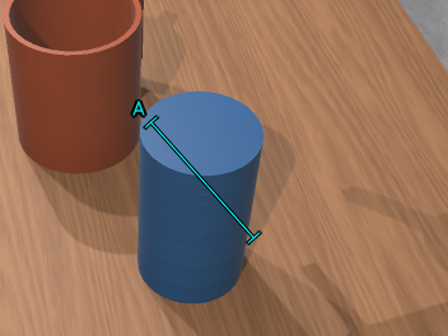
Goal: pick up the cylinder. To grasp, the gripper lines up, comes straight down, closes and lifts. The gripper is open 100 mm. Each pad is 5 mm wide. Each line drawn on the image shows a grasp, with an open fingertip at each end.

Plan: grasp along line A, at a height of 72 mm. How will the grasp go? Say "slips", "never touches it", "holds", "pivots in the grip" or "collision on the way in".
holds
